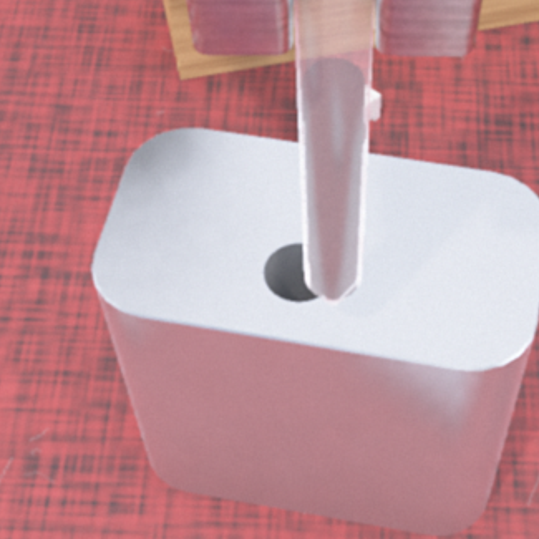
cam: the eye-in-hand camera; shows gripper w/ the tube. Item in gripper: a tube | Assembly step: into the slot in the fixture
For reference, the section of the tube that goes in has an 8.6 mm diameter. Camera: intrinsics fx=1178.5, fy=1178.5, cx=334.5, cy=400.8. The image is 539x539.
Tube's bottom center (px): (333, 299)
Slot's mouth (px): (299, 272)
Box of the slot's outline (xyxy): [263, 242, 335, 302]
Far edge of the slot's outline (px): (299, 242)
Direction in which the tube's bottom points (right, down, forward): [0.00, 0.40, 0.92]
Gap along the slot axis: 8.1 mm
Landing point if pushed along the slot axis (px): (333, 327)

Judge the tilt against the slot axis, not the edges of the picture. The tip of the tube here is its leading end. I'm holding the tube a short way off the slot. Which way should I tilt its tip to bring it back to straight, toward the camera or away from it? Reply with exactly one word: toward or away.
toward

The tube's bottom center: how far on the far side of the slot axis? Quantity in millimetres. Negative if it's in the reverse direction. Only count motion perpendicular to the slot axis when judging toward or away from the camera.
-11.1

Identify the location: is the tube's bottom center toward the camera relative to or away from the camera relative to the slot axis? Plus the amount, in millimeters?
Toward, 11.1 mm
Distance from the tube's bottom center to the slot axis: 12.3 mm
